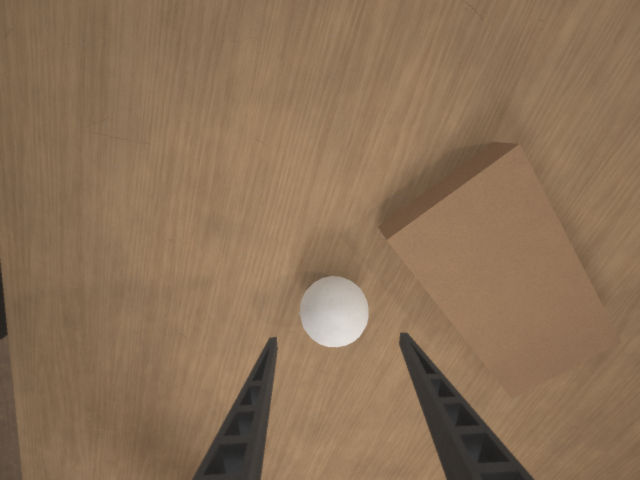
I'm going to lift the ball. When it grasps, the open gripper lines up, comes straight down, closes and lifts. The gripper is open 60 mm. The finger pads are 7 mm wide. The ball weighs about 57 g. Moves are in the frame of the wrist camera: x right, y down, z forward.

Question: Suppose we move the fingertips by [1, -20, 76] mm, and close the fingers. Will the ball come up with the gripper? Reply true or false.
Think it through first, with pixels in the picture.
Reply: Open fingertips: [293, 279] and [372, 276]
Their height above the table: 36 mm
Way in: clear.
Between the pads: nothing. They close 5 mm to the side of it.
Answer: false
